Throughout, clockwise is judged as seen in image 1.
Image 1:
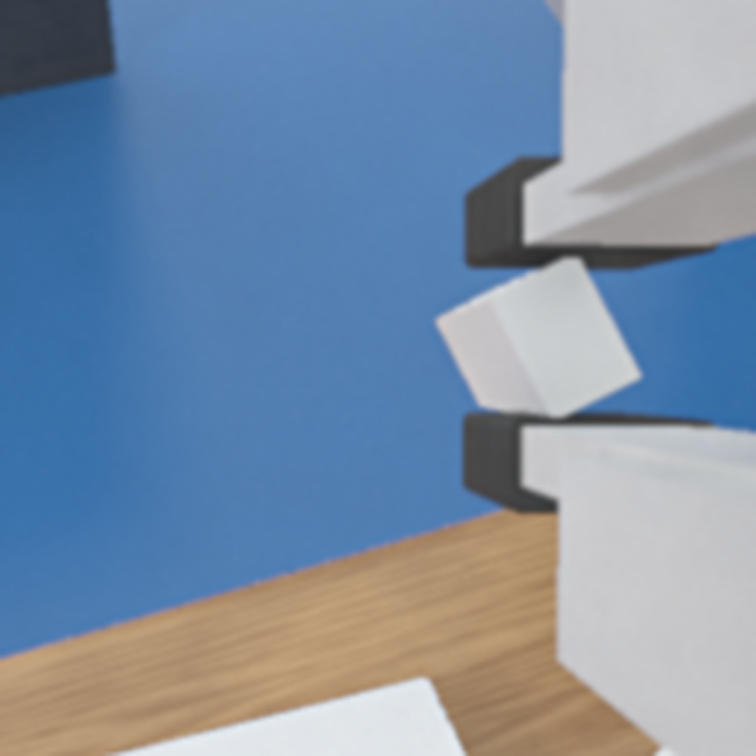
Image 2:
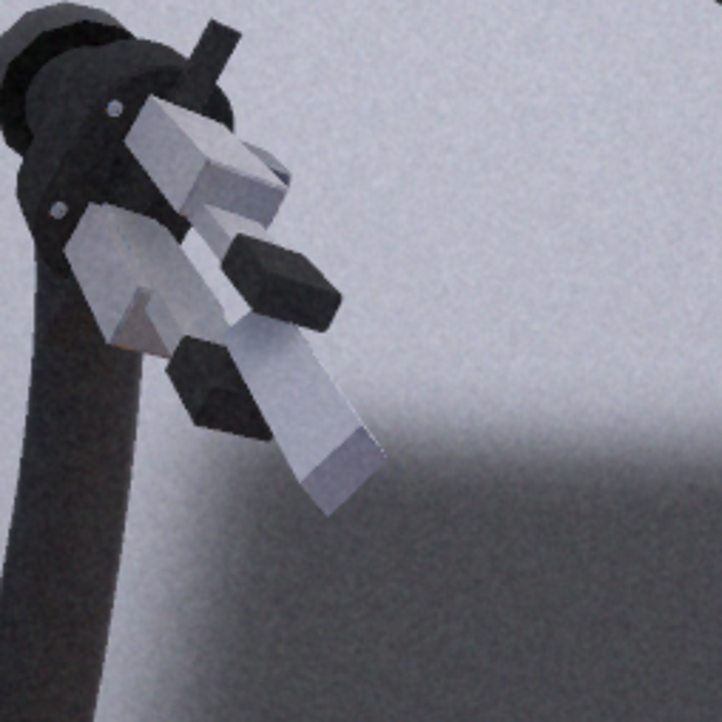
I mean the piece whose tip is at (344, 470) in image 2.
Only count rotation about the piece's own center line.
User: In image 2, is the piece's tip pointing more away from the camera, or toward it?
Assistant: toward

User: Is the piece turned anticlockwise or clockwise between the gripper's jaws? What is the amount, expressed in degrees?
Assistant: 28° anticlockwise

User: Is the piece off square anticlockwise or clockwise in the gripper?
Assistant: anticlockwise
